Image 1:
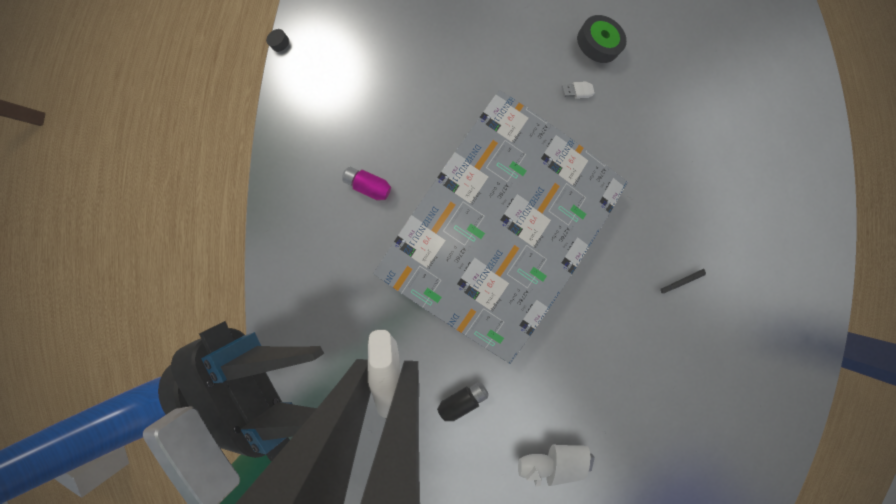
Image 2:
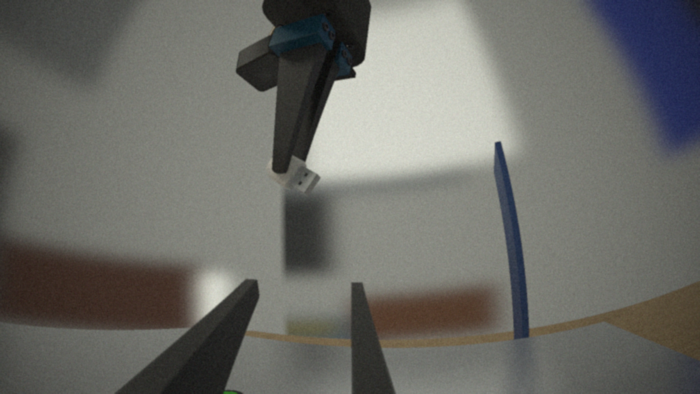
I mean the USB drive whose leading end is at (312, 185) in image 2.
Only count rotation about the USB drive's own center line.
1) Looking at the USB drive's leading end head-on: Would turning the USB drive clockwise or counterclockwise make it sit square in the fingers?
counterclockwise
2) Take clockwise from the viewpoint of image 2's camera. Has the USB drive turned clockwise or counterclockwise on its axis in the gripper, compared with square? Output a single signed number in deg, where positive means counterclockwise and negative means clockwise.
-9
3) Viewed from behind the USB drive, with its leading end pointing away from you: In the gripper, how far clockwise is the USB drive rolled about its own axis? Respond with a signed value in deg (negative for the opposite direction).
-9
